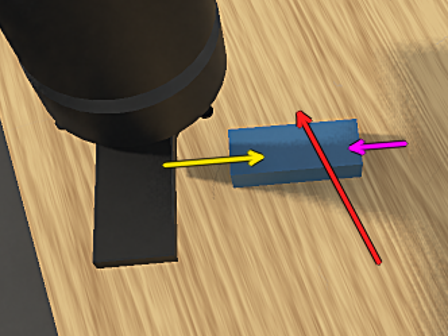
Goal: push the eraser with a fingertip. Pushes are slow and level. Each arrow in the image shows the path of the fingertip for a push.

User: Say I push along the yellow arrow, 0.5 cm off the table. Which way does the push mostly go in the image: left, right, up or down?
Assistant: right

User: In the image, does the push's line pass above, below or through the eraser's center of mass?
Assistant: Through it

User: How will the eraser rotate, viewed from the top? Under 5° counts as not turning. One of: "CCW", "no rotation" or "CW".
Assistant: no rotation
